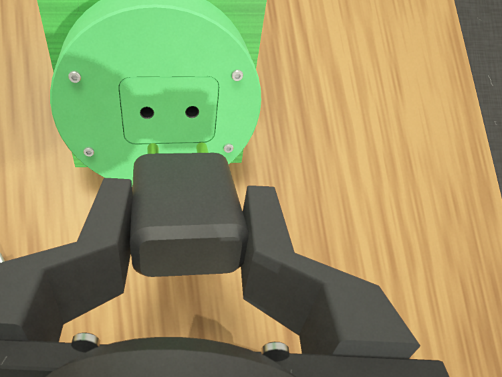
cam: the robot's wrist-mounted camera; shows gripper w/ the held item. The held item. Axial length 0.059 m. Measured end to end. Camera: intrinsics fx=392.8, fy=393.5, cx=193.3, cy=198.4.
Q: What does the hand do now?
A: Tilt the held item's back end 6 deg away from the viewer, pivoting on its tip. Shift the held item 1.8 mm to the left and 3.2 mm toward the viewer. Then push it straight in.
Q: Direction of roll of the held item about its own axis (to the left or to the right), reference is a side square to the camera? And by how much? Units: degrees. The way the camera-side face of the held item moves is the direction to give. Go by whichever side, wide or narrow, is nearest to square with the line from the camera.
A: 7 deg right
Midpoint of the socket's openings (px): (169, 112)
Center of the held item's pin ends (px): (177, 147)
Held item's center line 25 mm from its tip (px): (181, 184)
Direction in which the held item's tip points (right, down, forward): [-0.10, -0.62, 0.78]
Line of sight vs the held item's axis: 31 deg
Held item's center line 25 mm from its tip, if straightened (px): (181, 191)
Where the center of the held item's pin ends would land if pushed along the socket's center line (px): (174, 118)
